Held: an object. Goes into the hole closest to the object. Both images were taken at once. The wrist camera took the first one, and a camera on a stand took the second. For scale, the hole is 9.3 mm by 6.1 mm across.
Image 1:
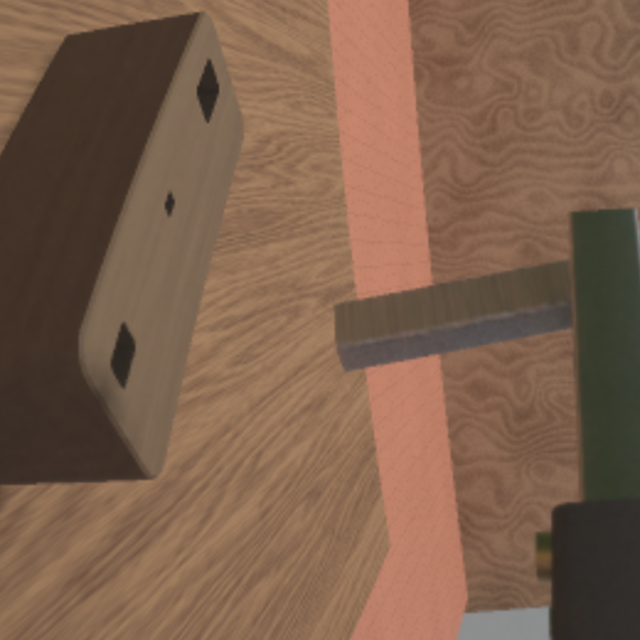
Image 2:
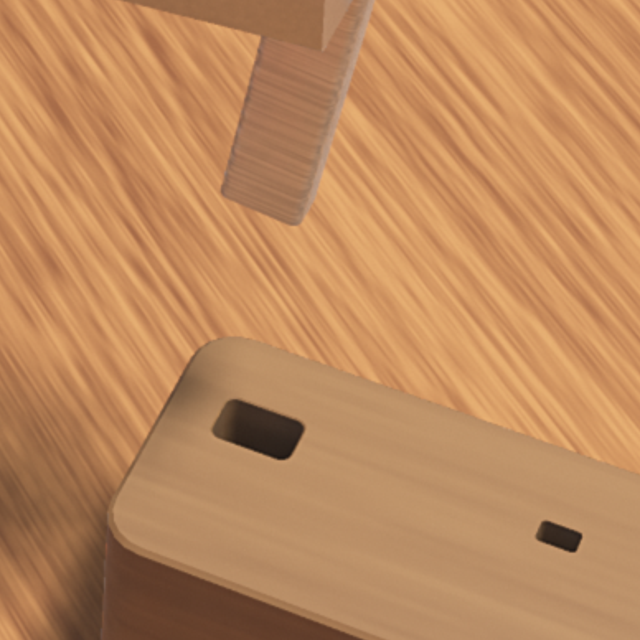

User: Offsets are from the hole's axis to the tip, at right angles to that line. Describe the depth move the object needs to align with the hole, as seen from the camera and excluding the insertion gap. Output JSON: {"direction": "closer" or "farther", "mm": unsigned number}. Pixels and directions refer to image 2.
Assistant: {"direction": "closer", "mm": 2.8}
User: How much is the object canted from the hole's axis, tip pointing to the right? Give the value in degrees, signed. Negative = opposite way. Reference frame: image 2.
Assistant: -6.8
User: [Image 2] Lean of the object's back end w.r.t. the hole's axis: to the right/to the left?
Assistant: Right
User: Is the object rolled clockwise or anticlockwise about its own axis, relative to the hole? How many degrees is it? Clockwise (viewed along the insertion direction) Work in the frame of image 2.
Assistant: 0.0°
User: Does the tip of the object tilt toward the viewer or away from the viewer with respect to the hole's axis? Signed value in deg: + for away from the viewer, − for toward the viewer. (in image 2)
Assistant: +1.4
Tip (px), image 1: (339, 337)
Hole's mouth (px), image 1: (124, 355)
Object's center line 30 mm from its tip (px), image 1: (550, 297)
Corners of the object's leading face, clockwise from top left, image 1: (333, 300), (343, 328), (345, 375), (335, 348)
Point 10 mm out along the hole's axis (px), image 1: (184, 350)
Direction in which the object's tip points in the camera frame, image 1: [-0.98, 0.19, -0.08]
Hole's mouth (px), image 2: (258, 428)
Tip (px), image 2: (267, 193)
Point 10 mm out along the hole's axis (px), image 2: (264, 370)
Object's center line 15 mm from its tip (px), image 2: (295, 94)
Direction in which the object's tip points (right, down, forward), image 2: [-0.10, 0.64, 0.76]
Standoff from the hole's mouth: 34.7 mm
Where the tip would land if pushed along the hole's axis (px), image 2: (246, 407)
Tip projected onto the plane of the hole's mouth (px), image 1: (115, 357)
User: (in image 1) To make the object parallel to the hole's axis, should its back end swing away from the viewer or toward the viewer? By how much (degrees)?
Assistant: Toward, 4.2°
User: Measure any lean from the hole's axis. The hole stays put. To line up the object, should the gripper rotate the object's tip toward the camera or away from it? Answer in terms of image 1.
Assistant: Rotate the tip 4.2° away from the camera.
